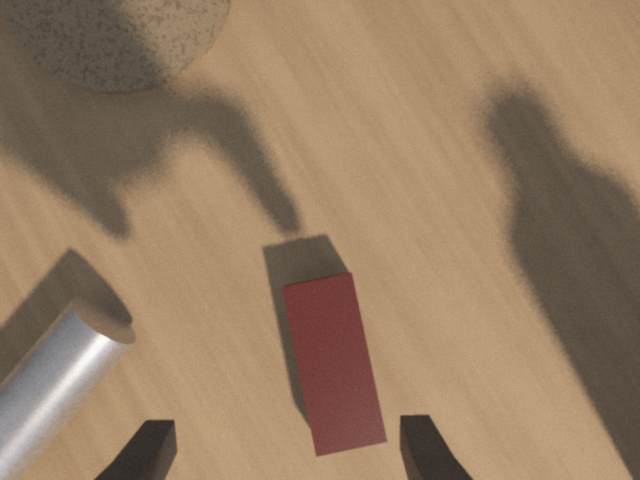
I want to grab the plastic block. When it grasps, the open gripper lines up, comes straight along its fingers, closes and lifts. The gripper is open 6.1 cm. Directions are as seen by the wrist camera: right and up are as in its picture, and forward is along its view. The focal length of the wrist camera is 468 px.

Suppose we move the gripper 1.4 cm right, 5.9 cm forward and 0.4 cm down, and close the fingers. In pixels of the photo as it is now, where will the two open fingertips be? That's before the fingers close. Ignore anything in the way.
(257, 384) and (409, 381)

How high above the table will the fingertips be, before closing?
0.9 cm

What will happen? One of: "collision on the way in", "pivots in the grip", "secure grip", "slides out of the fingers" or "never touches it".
secure grip

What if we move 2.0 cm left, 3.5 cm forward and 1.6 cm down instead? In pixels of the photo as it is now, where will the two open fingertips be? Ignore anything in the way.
(149, 439) and (324, 436)
